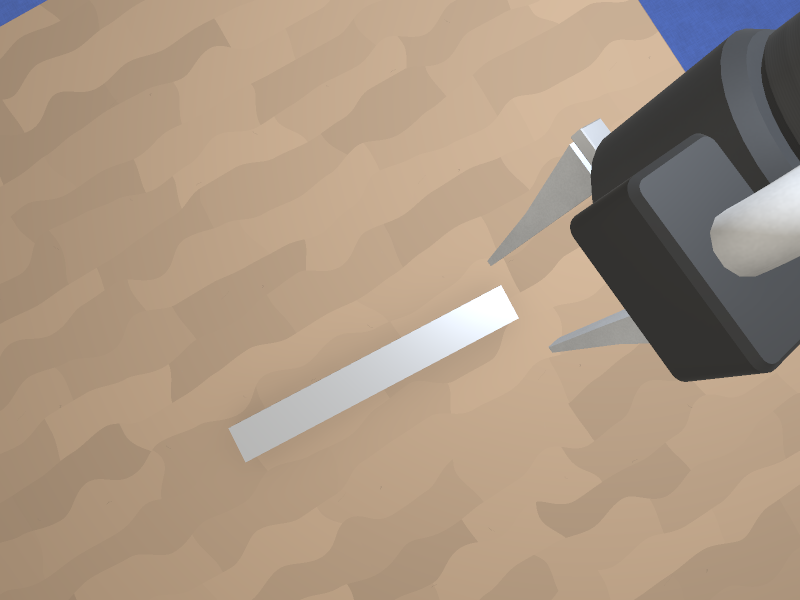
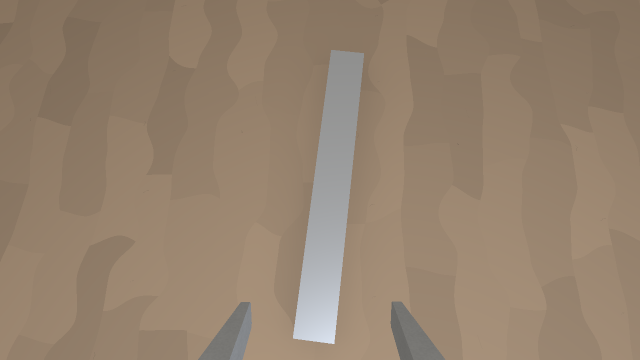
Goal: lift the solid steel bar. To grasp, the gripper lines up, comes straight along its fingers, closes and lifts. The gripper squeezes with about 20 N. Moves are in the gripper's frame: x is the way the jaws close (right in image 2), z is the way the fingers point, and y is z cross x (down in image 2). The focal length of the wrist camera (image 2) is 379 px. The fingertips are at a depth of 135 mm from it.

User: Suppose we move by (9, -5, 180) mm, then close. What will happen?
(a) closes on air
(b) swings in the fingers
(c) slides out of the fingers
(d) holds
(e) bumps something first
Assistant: d

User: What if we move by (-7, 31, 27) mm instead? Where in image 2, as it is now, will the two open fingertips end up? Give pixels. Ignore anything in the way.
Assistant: (248, 340) and (360, 340)

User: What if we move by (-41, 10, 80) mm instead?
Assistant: (204, 249) and (292, 248)
